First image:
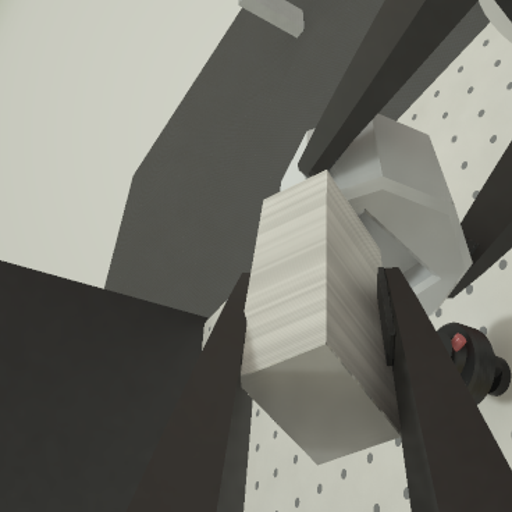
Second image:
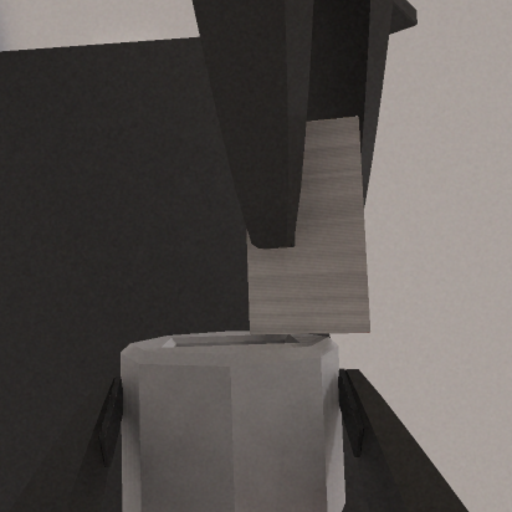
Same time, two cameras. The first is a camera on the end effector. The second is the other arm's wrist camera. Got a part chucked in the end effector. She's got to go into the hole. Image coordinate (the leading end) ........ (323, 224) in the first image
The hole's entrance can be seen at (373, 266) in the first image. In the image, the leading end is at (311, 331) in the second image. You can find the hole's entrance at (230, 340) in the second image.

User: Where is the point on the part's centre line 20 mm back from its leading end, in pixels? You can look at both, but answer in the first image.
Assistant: (322, 284)
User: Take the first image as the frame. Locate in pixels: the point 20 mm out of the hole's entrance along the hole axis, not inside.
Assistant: (380, 327)
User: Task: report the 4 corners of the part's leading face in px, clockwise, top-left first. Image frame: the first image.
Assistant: (263, 199), (326, 169), (380, 248), (320, 274)
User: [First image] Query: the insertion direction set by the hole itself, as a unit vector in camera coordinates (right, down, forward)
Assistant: [-0.02, -0.47, 0.88]
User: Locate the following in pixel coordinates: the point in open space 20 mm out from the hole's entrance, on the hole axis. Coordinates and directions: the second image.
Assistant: (228, 256)
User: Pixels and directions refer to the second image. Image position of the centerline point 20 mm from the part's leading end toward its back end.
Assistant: (307, 248)
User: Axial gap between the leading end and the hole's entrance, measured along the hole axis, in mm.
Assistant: 1.5 mm
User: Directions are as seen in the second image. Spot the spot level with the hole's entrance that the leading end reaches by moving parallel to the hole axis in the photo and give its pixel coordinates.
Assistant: (311, 337)
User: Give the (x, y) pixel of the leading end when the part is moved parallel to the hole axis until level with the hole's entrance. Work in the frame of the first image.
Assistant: (323, 220)
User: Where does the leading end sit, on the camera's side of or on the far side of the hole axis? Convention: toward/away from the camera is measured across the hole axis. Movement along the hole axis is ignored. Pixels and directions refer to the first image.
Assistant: camera's side
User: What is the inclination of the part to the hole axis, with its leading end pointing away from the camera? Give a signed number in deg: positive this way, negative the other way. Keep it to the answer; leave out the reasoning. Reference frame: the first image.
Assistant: -0.7
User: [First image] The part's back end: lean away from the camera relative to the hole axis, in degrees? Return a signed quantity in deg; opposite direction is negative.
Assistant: 0.7
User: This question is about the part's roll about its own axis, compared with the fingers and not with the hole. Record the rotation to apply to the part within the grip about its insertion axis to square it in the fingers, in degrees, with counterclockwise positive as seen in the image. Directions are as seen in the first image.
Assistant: -28.6°
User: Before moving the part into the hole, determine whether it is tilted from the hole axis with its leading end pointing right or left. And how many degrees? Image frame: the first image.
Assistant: 0.9 degrees right
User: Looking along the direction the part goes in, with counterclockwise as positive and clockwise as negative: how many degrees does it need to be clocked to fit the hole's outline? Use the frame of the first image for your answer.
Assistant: 13.0°
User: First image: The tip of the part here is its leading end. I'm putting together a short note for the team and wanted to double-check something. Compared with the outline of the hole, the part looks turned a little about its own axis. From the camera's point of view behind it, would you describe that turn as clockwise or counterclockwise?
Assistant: Clockwise
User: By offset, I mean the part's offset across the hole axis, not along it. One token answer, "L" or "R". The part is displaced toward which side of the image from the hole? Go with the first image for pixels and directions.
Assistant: L
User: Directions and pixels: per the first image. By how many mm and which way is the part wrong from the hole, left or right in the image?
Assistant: 11.6 mm left
